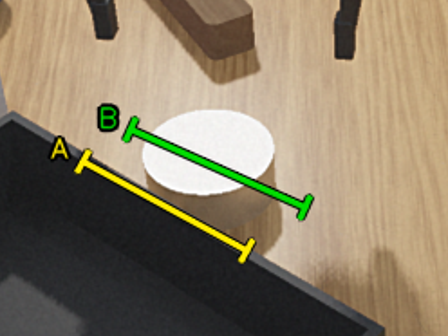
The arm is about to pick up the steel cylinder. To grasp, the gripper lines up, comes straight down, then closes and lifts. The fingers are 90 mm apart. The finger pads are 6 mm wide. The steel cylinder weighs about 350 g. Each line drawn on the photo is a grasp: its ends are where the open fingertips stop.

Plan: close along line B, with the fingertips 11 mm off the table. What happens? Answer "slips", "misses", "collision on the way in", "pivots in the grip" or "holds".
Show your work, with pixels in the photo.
Open fingertips: (130, 129) and (305, 207)
Way in: clear.
The fingers overlap it by 10 mm from their tips.
Width at the pads: 52 mm
Once gripped, the pads press on it head-on.
Weight: about 350 g
Center of mass: (210, 169), 2 mm horizontally from the middle of where it's gripped
The pads can hold that.
Answer: holds
